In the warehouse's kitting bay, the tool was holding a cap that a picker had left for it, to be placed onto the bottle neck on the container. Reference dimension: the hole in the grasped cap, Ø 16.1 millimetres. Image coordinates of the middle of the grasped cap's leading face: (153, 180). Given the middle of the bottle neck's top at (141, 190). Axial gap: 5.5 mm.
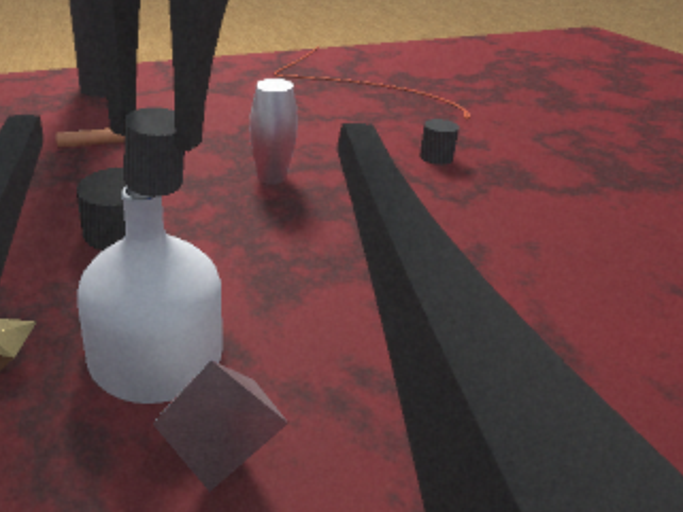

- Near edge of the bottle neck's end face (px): (142, 200)
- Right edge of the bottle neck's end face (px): (161, 188)
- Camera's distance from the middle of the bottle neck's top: 21.1 cm
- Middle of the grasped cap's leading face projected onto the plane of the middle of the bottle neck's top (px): (154, 193)
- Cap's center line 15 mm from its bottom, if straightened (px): (150, 142)
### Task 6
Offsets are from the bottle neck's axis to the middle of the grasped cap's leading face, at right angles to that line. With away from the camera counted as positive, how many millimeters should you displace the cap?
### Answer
3 mm
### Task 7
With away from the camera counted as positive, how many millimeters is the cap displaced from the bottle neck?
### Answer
-3 mm
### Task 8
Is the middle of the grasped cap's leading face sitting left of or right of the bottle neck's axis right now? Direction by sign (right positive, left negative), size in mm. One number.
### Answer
4
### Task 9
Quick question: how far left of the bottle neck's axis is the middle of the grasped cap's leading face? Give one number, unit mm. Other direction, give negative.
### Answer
-4
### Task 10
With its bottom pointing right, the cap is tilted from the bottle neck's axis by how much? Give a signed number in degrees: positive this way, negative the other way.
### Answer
-6
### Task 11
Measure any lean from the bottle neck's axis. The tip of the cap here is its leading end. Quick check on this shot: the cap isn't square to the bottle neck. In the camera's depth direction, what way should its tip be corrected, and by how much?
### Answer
Toward the camera, 4°
